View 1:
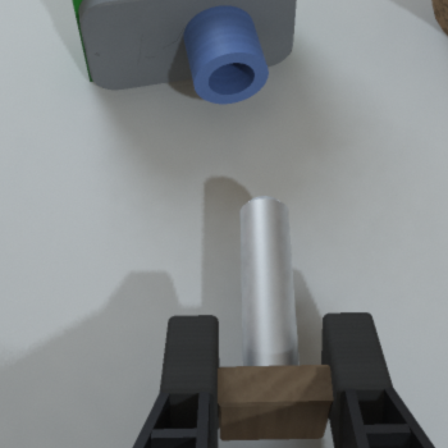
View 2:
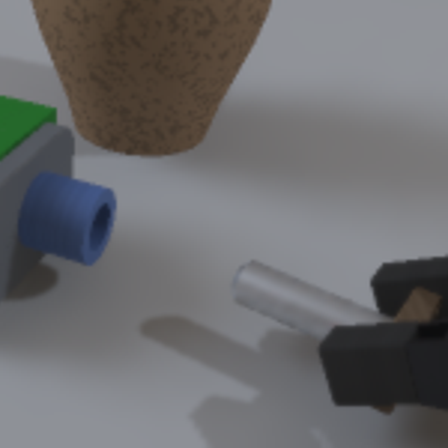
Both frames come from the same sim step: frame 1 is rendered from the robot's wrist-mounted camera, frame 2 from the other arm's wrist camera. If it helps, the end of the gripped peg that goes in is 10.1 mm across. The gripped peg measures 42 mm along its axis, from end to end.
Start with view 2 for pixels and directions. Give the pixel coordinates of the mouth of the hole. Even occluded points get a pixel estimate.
(99, 227)

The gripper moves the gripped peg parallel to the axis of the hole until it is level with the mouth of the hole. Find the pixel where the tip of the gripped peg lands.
(99, 237)

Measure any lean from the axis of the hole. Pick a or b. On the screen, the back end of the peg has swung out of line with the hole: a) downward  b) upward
a

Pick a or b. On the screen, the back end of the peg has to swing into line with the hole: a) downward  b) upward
b

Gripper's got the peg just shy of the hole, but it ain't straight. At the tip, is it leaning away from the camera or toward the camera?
Away

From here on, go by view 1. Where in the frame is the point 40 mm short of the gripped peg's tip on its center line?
(273, 408)

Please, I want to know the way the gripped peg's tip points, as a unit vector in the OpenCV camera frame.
[-0.02, -0.72, 0.69]

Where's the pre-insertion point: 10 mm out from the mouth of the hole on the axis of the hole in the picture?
(240, 111)

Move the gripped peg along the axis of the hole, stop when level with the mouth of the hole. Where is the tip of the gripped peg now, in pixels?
(232, 86)

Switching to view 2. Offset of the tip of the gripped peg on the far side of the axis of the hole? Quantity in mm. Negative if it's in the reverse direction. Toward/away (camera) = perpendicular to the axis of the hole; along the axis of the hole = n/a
1.8

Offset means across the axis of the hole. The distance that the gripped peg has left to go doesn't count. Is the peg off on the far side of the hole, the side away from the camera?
Yes

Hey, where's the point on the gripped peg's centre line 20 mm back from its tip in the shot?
(320, 314)

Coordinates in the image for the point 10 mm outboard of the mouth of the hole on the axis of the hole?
(140, 239)

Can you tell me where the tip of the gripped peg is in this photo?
(238, 278)

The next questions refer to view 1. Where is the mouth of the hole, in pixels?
(231, 79)

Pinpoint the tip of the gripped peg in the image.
(263, 204)
